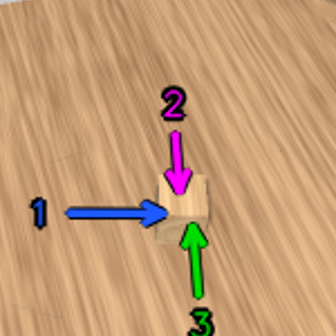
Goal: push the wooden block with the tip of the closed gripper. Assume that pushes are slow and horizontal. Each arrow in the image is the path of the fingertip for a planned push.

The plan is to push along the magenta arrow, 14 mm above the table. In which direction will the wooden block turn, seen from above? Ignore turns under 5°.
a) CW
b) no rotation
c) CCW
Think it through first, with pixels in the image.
The push goes from [175, 134] to [179, 190].
In the image, it goes mostly down.
The center of mass is at [179, 209]. Projected to the push's height, it's at [180, 205].
The push's line passes through the center of mass.
Pushing down, through the center of mass, slides it with almost no turn.
Answer: b
